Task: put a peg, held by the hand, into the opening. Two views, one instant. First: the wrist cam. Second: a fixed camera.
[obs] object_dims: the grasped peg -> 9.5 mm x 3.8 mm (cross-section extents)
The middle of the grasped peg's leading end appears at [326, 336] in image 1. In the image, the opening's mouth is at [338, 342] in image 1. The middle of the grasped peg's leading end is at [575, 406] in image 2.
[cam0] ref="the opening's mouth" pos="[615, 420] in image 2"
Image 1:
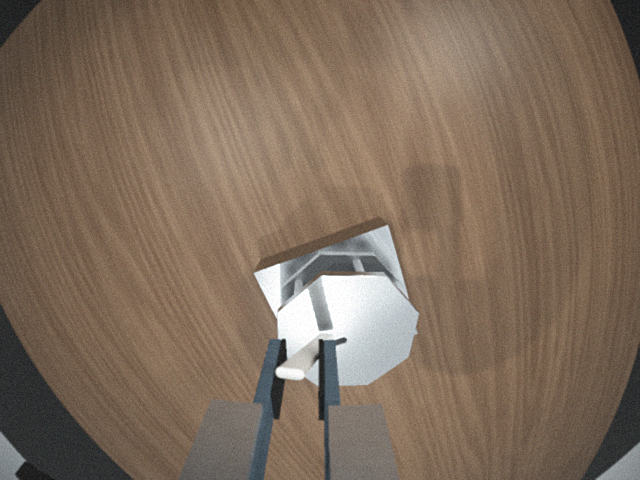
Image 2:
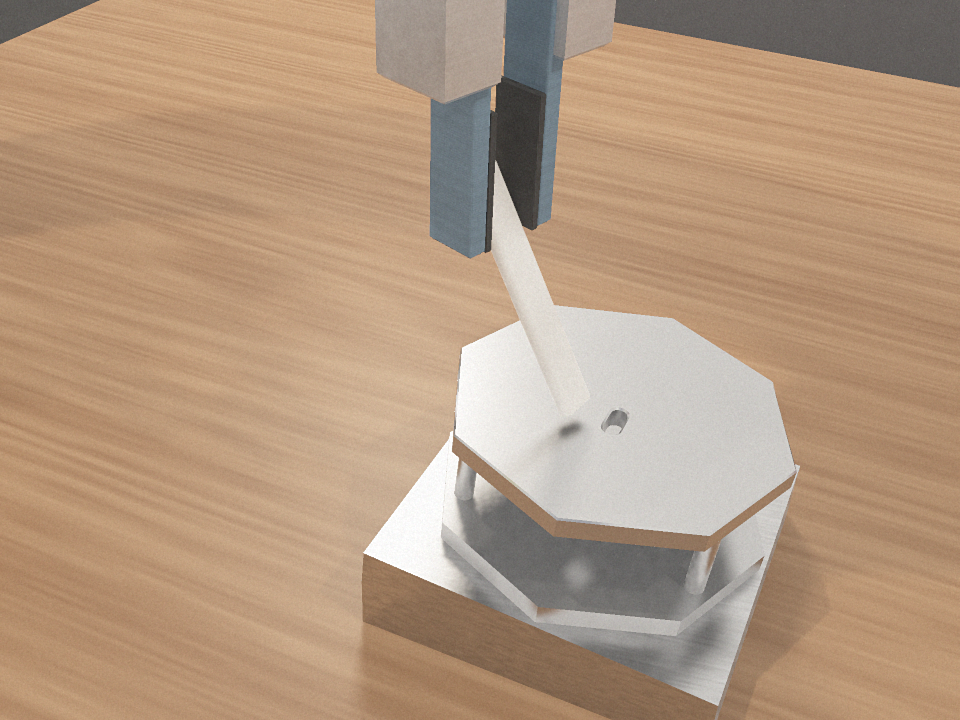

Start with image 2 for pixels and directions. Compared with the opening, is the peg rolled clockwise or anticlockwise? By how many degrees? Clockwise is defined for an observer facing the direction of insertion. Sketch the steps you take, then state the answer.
Across its leading end, its midline runs from [562, 417] to [587, 395]
Matched to the opening, that would run from [568, 418] to [582, 395]
So it's rolled about 20° clockwise
=> 20° clockwise

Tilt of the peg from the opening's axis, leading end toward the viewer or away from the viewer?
toward

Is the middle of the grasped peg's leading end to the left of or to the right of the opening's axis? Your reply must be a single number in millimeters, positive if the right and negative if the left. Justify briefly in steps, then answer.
Leading end at [575, 406], opening at [615, 420]
Gap along the axis ≈ 3.5 mm
Pushed straight in, it lands at [573, 417]
Its miss has a component of 42.2 px to the left
Scale that way ≈ 4.23 px/mm
Offset = 42.2 / 4.23 = 10.0 mm
=> -10.0

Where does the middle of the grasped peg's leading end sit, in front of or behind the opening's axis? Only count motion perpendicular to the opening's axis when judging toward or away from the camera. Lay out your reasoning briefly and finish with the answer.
Image 2: leading end at [575, 406], opening at [615, 420]
Image 1: leading end at [326, 336], opening at [338, 342]
Let g be the gap along the axis, d the offset away from image 2's camera, and s the offset to the right in image 2
s ≈ -10.0 mm
In image 2 it looks 1.1 mm out along the axis: 0.77 g + 0.63 d + 0.02 s = 1.1
In image 1 it looks -6.3 mm across the axis (right is positive): 0.91 d + 0.41 s = -6.3
Solving: g = 3.7 mm, d = -2.4 mm
=> in front

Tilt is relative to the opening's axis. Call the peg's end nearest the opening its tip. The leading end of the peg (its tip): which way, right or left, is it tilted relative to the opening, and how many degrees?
Right, 29°

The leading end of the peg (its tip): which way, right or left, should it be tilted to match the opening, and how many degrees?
Left, 29°
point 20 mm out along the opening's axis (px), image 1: [341, 365]
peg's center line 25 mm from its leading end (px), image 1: [318, 344]
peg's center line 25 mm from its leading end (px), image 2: [538, 316]
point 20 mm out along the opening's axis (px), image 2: [631, 354]
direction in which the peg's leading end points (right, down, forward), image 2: [0.37, 0.83, 0.42]
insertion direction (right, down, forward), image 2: [-0.11, 0.78, 0.61]
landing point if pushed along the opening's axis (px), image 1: [326, 332]
